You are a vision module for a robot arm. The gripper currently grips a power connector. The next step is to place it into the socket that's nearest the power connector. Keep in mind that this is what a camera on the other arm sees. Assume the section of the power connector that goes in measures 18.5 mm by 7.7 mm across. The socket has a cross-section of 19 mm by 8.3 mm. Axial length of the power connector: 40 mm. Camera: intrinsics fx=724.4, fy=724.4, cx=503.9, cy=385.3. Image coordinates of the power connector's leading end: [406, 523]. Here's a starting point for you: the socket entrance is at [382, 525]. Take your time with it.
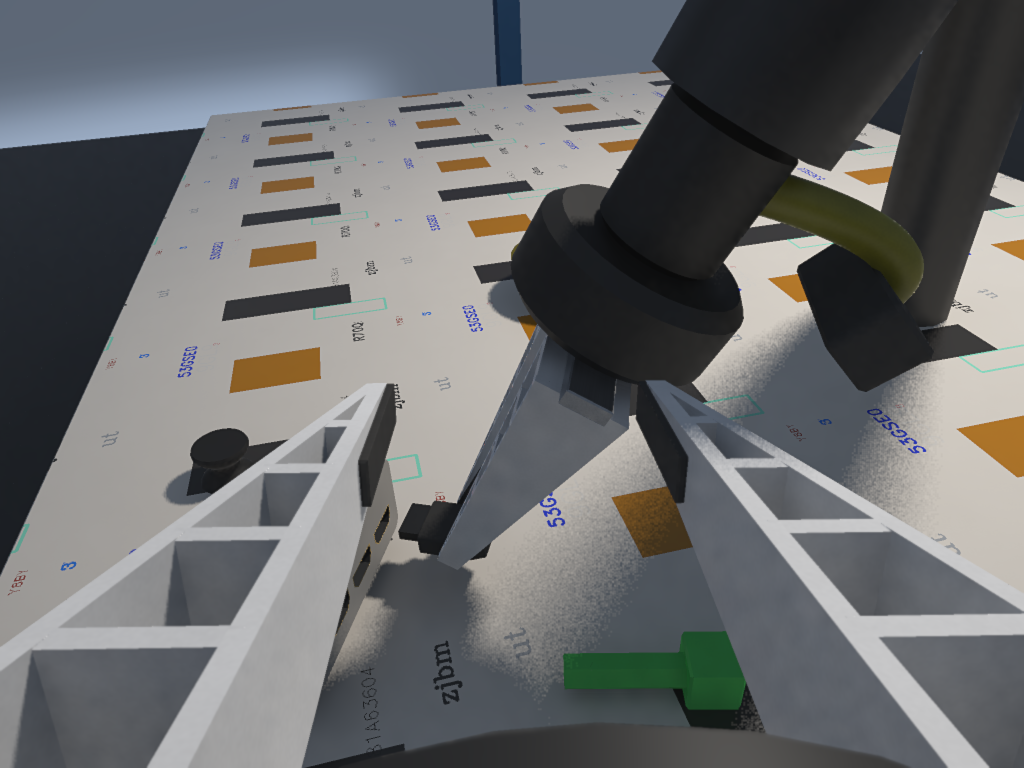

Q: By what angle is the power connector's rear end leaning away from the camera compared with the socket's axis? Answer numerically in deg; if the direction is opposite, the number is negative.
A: -2
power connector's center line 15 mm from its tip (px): [437, 527]
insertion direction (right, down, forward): [-0.98, -0.07, 0.19]
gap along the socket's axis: 11.1 mm
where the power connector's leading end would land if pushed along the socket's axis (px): [383, 520]
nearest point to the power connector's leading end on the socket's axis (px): [405, 528]
